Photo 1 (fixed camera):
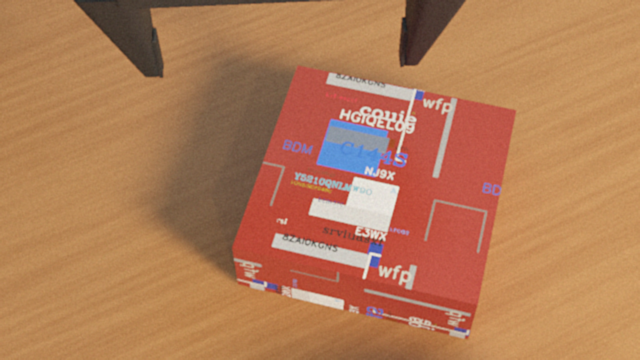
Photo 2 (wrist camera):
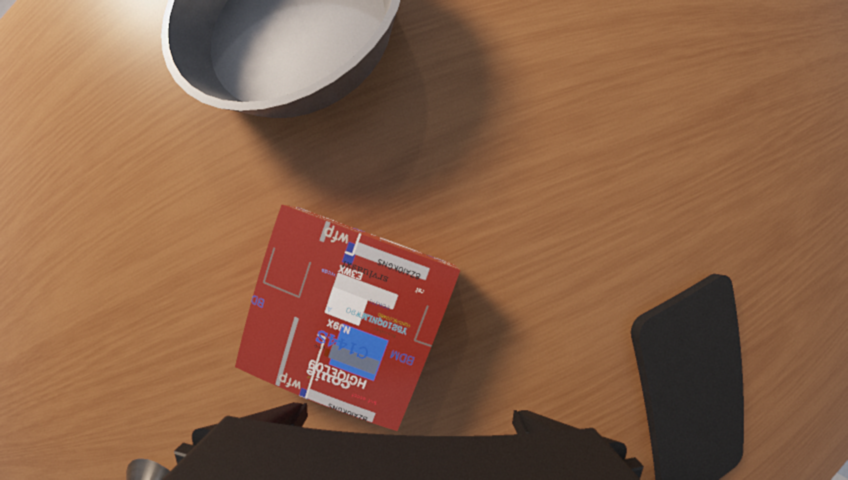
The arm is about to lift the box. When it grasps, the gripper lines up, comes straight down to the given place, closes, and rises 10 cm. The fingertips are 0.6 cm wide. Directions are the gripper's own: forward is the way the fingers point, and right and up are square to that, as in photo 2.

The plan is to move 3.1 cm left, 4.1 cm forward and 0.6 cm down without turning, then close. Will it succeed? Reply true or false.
false
